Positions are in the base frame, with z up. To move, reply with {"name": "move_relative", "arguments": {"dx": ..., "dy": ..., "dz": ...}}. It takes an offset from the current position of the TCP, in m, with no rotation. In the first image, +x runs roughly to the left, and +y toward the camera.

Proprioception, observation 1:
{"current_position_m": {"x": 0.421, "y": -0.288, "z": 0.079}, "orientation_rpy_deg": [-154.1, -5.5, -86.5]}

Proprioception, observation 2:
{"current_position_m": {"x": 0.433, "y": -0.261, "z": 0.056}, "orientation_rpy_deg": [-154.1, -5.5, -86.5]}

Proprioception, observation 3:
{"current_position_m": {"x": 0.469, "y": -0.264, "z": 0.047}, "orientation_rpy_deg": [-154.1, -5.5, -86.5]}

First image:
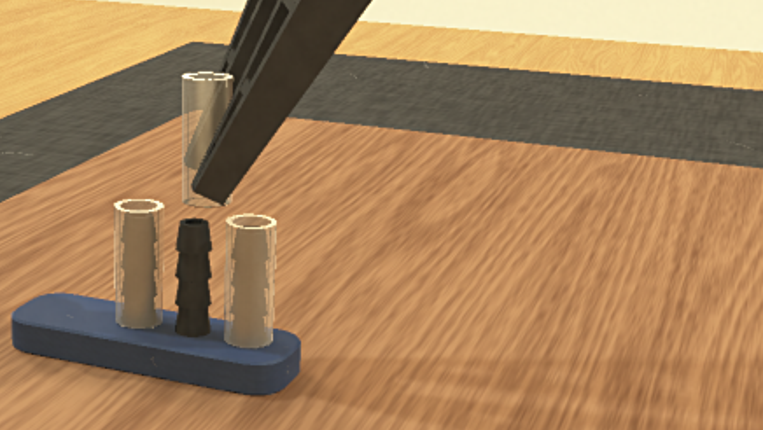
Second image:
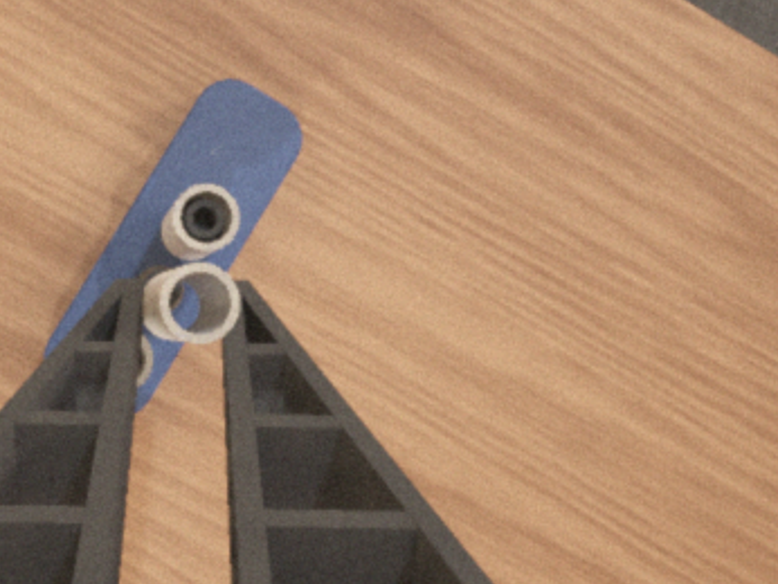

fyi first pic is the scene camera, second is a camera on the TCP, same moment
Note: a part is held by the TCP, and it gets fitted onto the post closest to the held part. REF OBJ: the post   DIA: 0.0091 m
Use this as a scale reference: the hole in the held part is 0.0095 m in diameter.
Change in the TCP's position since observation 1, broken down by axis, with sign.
{"x": 0.048, "y": 0.024, "z": -0.032}
